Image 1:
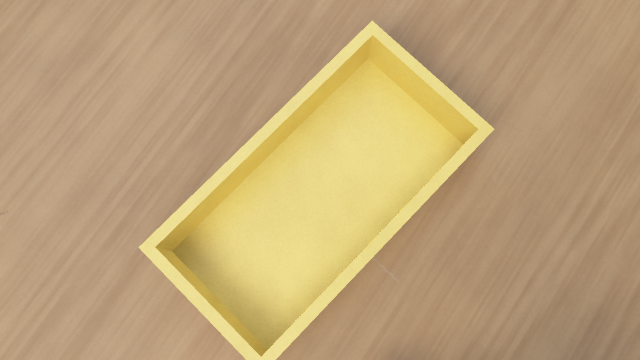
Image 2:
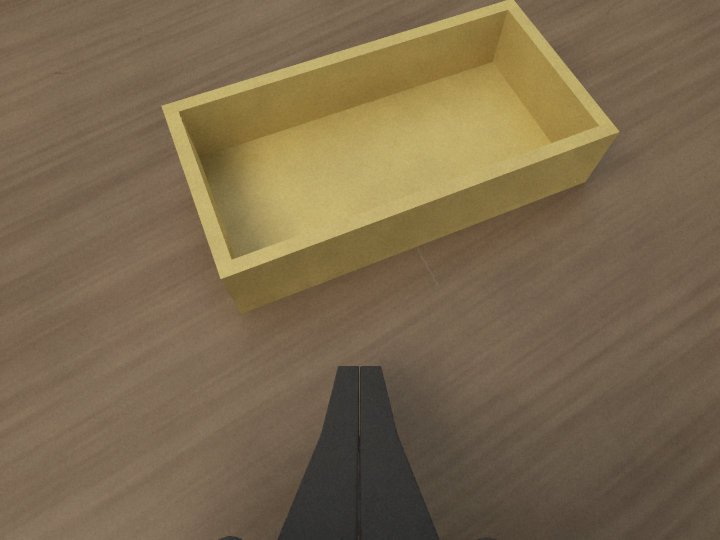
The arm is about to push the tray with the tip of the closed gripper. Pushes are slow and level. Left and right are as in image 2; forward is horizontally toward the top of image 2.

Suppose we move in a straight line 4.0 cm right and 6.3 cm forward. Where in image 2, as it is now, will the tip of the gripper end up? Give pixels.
(497, 166)

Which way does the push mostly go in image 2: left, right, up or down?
up

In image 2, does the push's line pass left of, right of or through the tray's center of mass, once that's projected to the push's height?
Right of it

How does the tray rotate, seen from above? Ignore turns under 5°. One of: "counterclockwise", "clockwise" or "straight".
counterclockwise
